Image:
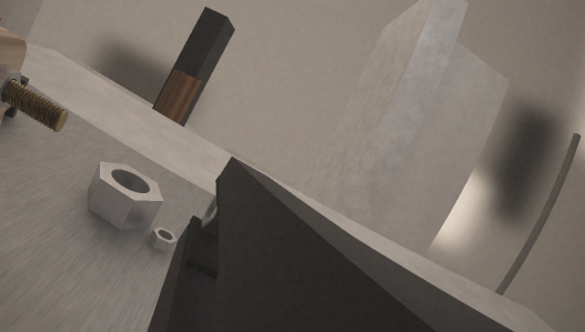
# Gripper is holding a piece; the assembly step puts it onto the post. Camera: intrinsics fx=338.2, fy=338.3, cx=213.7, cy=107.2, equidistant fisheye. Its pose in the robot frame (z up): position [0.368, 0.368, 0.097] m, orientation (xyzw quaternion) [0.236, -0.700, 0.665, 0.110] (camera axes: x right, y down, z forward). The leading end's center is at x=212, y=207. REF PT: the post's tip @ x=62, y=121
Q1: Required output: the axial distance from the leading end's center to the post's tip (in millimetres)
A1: 52.2 mm
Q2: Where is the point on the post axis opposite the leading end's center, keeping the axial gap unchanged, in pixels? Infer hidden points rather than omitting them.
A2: x=209, y=197
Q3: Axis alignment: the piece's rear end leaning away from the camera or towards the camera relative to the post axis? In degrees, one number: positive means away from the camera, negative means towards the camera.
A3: -2
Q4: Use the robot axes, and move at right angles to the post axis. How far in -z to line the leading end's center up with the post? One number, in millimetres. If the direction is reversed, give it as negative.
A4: 0.8
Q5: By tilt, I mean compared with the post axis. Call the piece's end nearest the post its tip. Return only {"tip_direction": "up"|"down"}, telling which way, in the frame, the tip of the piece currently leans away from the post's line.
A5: {"tip_direction": "up"}
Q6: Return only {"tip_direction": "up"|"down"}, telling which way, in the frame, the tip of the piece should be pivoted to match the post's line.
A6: {"tip_direction": "down"}
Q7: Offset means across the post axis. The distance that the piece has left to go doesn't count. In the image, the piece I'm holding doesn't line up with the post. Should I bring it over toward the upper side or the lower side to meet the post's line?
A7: upper
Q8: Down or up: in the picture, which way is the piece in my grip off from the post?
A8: down
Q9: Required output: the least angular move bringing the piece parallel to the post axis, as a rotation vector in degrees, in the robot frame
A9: [-1, 3, 3]
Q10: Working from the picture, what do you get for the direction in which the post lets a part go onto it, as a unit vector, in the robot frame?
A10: [0.96, 0.27, 0.00]
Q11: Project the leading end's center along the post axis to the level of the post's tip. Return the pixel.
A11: x=52, y=124
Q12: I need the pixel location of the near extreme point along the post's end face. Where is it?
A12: x=59, y=120
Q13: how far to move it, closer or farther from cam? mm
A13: farther, 8.8 mm
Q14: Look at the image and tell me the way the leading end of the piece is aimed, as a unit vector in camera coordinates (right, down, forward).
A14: [-0.86, -0.51, -0.07]
